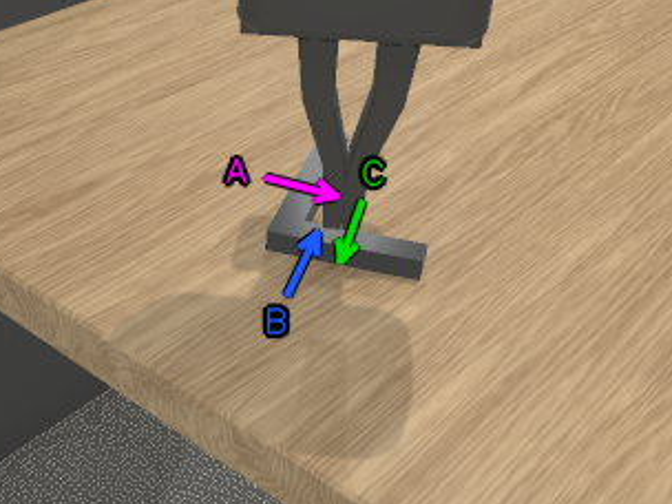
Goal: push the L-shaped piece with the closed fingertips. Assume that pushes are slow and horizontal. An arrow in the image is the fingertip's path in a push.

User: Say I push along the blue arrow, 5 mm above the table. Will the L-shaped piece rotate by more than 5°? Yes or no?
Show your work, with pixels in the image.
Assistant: The push goes from (287, 294) to (316, 233).
In the image, it goes mostly up.
The center of mass is at (326, 208).
The push's line passes through the center of mass.
Pushing up, through the center of mass, slides it with almost no turn.
Answer: No
